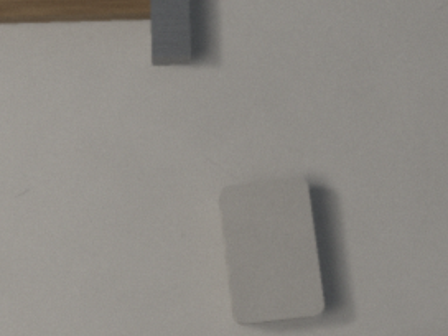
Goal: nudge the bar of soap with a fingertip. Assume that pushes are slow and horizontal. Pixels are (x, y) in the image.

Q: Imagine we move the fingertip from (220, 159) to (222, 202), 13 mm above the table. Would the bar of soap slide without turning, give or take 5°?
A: No.
